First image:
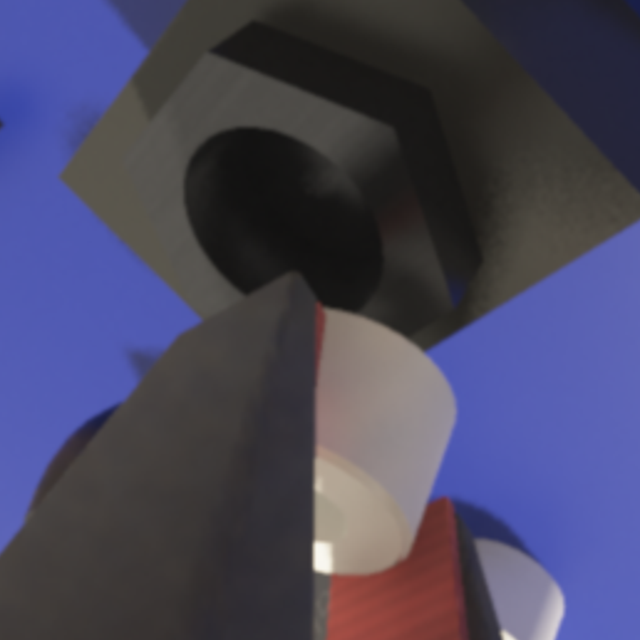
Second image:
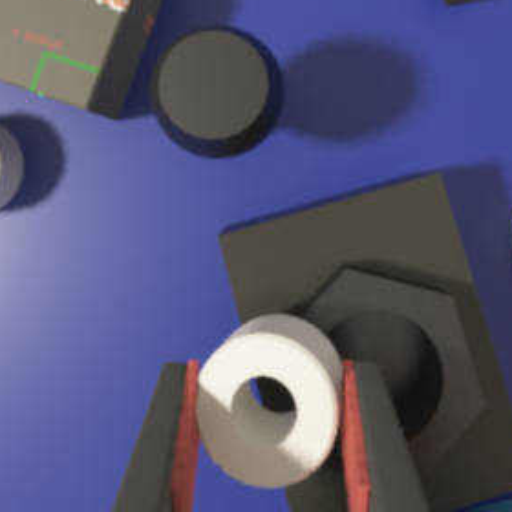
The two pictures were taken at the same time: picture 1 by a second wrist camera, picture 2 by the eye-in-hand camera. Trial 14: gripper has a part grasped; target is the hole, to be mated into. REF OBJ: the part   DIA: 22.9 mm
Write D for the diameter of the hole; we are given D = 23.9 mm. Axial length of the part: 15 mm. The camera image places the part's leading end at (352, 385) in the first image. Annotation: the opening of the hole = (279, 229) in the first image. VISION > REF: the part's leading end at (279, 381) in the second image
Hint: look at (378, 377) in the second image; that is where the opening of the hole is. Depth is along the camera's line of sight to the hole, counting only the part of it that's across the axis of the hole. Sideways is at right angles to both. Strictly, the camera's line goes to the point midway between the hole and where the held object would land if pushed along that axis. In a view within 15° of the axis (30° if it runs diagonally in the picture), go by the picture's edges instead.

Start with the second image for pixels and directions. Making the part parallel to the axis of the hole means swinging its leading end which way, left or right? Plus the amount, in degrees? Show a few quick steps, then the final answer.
Leading end at (279, 381)
10 mm back along its center line: (269, 399)
If it were straight, that would be at (280, 399)
The difference has a component of 10.2 px left
At about 6.18 px/mm, that's 10.2 / 6.18 = 1.7 mm
Its back end leans asin(1.7 / 10) = 10° that way, so its leading end points right
Answer: left, 10°
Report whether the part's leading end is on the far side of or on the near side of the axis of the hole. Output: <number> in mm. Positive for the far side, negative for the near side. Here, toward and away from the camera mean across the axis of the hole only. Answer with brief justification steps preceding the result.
The second image: leading end at (279, 381), hole at (378, 377)
The first image: leading end at (352, 385), hole at (279, 229)
Let g be the gap along the axis, d the offset away from the second image's camera, and s the offset to the right in the second image
s ≈ -17.2 mm
In the second image it looks -7.2 mm out along the axis: 0.29 g + 0.94 d + 0.2 s = -7.2
In the first image it looks 6.6 mm out along the axis: 0.73 g - 0.69 d - 0.03 s = 6.6
Solving: g = 3.5 mm, d = -5.1 mm
Answer: -5.1
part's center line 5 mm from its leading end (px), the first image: (335, 422)
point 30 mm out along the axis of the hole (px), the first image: (90, 426)
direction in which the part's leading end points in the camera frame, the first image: [0.33, -0.64, 0.69]
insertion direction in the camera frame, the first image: [0.43, -0.51, 0.75]
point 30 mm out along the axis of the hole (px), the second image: (410, 438)
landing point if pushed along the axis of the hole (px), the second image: (279, 376)
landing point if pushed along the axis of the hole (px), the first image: (366, 364)
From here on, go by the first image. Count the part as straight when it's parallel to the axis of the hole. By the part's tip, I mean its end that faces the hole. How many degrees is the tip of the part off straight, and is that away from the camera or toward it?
4°, toward the camera
